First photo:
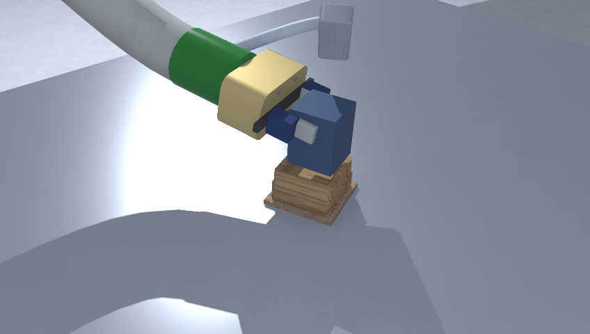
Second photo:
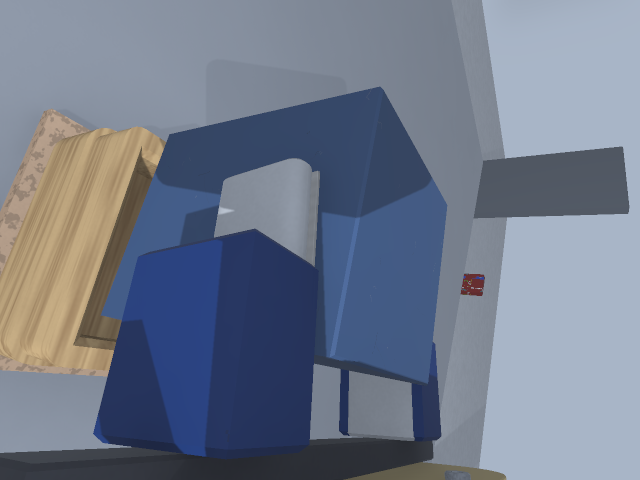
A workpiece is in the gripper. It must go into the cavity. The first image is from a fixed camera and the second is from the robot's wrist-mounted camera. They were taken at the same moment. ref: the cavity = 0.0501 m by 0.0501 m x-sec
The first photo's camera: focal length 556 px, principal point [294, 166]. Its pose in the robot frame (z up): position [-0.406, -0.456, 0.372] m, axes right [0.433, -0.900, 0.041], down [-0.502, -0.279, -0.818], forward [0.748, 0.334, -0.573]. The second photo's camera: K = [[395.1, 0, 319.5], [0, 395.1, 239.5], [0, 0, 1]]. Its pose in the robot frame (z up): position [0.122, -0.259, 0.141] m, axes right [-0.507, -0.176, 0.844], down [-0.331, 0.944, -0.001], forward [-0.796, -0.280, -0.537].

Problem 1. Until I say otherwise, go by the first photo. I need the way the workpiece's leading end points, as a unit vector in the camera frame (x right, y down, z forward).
[-0.04, 0.82, 0.57]
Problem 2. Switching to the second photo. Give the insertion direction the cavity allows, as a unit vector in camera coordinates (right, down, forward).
[-0.84, 0.00, 0.54]
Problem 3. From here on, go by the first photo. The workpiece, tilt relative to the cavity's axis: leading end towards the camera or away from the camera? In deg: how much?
away, 0.1 degrees
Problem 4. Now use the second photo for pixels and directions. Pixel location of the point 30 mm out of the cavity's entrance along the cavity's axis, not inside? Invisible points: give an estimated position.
[264, 271]
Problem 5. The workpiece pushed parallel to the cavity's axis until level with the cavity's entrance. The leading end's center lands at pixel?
[189, 251]
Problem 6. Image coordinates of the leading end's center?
[207, 252]
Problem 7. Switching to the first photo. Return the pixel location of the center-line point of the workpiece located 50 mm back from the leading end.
[322, 116]
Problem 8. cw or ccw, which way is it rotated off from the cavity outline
cw
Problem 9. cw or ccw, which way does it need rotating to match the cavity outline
ccw
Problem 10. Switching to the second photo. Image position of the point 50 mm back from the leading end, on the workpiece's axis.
[357, 255]
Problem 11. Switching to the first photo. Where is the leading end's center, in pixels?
[319, 157]
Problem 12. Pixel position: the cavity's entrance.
[314, 164]
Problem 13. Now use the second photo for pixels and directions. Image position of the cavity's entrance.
[190, 267]
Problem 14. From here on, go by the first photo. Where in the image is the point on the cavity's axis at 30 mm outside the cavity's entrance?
[315, 139]
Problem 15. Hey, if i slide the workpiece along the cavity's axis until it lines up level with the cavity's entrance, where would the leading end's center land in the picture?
[318, 164]
